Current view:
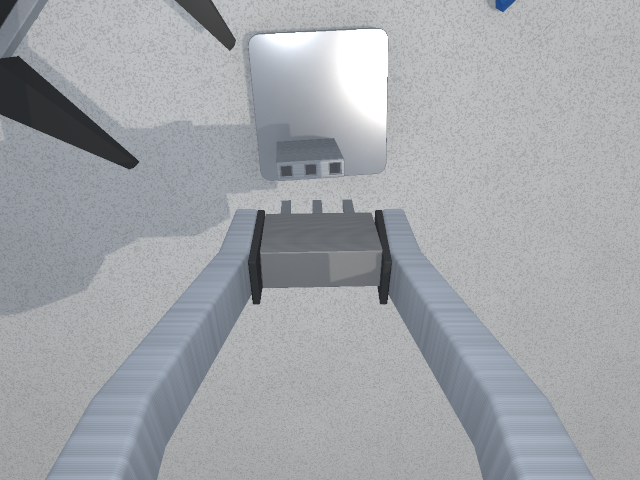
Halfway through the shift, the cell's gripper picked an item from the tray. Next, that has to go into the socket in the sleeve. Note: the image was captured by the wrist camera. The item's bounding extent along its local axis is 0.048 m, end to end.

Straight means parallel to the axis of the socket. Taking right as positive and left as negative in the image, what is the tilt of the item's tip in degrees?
3.4°
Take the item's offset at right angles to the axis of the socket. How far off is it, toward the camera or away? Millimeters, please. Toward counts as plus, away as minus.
+1 mm
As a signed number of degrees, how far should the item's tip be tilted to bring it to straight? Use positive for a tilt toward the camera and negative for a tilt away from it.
-3.8°
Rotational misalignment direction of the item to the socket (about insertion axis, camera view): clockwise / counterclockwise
clockwise
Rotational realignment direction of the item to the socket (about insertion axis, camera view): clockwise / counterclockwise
counterclockwise
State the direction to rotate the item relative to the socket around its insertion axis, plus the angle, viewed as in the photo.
counterclockwise, 2.3°
